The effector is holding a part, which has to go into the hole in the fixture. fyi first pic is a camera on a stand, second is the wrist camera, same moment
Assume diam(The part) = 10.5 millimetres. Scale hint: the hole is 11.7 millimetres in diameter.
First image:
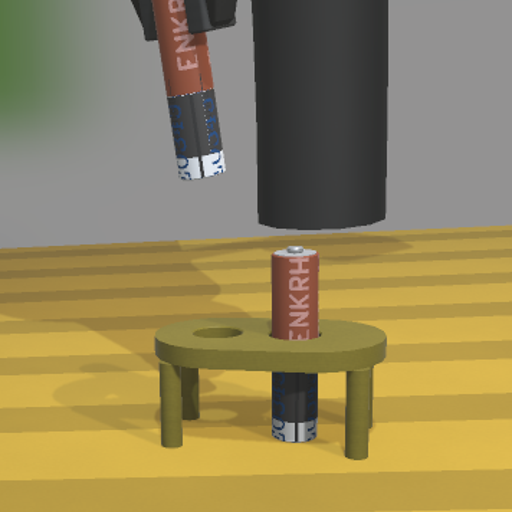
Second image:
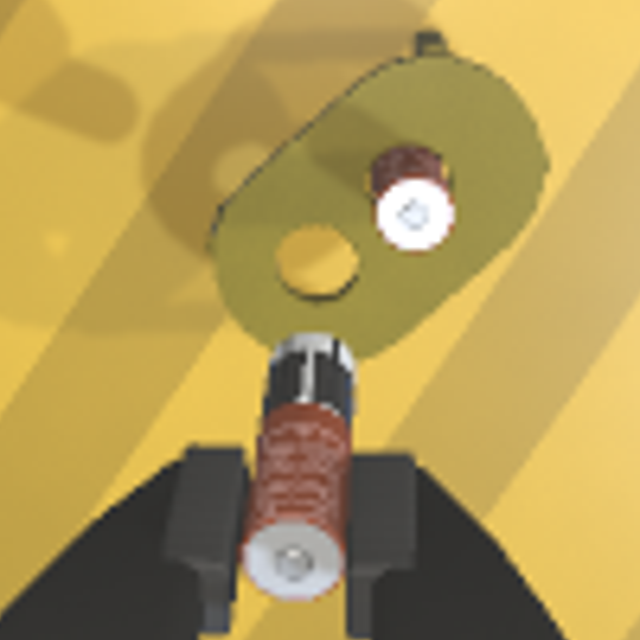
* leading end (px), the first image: (202, 175)
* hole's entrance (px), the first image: (217, 332)
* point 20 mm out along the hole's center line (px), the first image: (216, 248)
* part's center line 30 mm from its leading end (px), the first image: (182, 40)
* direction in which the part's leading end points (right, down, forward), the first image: [0.19, 0.94, 0.28]
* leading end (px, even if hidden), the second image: (312, 369)
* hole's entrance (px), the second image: (316, 265)
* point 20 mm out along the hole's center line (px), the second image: (314, 303)
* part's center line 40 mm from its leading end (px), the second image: (295, 540)
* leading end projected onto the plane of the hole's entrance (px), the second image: (316, 288)
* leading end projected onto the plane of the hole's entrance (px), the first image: (205, 334)
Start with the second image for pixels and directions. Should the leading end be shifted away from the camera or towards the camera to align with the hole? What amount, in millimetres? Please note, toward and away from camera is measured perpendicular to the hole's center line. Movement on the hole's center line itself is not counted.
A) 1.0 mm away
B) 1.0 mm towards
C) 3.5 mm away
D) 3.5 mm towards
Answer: D
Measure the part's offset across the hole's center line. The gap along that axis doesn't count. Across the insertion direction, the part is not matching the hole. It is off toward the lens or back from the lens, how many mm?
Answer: Back from the lens, 3.5 mm.
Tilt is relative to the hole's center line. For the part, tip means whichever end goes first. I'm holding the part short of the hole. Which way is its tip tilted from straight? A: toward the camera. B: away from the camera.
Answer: A
